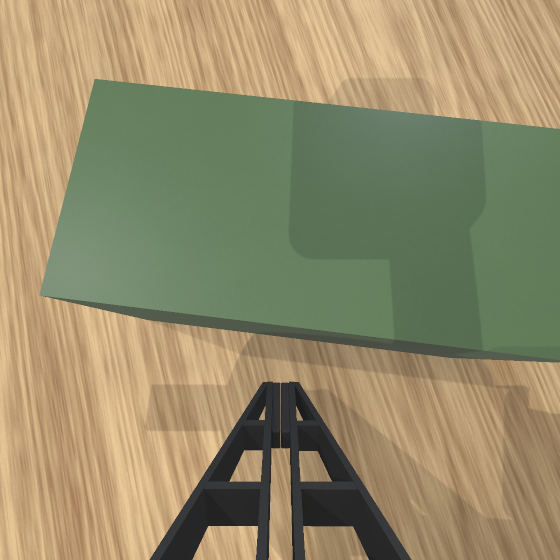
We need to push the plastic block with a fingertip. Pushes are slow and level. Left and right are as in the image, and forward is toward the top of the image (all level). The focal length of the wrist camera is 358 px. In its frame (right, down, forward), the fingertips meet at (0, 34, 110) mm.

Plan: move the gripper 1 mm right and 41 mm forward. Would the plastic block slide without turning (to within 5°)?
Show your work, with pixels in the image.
The push goes from (280, 390) to (284, 260).
In the image, it goes mostly up.
The center of mass is at (311, 249). Projected to the push's height, it's at (307, 260).
The push's line passes left of the center of mass.
Pushing up, left of the center of mass, turns it clockwise.
Answer: No
